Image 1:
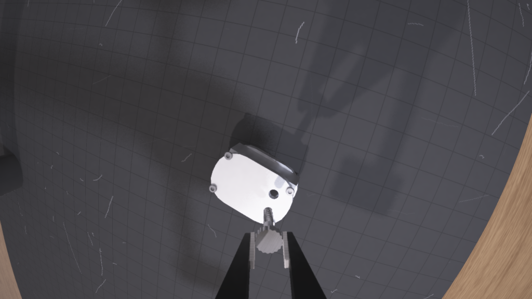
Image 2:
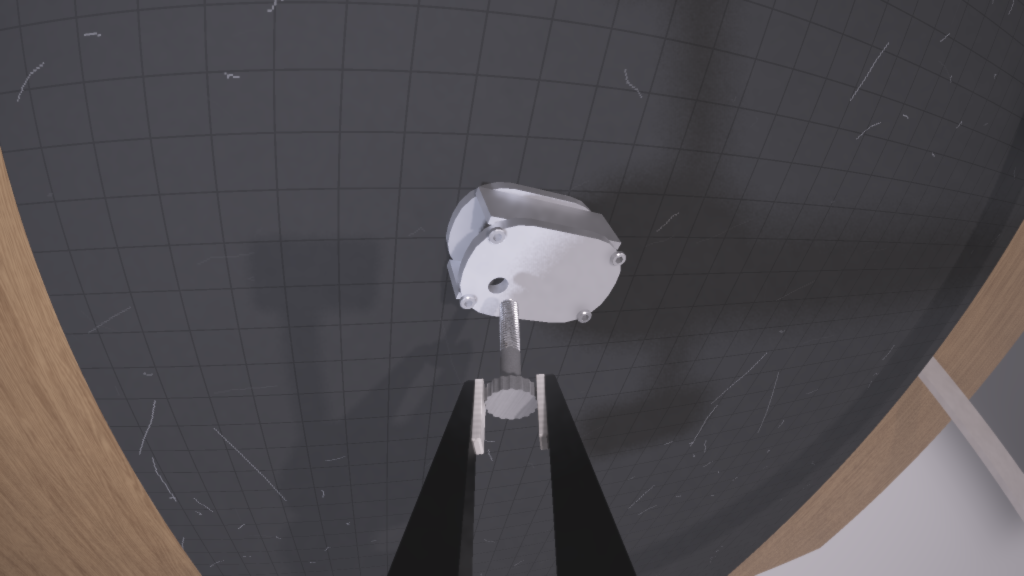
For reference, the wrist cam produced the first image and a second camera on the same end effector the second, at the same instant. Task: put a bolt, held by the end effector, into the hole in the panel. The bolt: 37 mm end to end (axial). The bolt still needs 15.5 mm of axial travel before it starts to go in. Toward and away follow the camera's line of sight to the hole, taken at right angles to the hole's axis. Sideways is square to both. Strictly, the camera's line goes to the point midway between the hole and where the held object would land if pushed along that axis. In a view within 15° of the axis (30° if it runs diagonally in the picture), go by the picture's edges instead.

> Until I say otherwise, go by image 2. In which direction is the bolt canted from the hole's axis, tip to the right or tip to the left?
Right

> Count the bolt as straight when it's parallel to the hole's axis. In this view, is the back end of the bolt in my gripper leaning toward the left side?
Yes

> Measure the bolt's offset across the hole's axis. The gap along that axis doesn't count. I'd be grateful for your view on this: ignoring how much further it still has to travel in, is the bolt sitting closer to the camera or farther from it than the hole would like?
closer

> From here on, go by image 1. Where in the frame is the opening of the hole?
(273, 194)

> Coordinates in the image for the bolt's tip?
(268, 211)

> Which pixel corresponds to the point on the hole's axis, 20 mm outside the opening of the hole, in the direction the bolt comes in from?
(266, 206)

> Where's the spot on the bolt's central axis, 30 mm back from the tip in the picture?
(268, 234)

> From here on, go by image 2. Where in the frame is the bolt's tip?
(508, 305)

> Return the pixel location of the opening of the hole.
(498, 285)

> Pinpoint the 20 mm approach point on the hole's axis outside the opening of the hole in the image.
(513, 326)

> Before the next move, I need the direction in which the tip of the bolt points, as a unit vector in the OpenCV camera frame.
[-0.02, -0.68, 0.73]

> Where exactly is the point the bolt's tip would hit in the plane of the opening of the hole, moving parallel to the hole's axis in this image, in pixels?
(496, 274)

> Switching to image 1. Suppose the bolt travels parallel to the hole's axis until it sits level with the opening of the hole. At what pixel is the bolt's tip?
(273, 201)
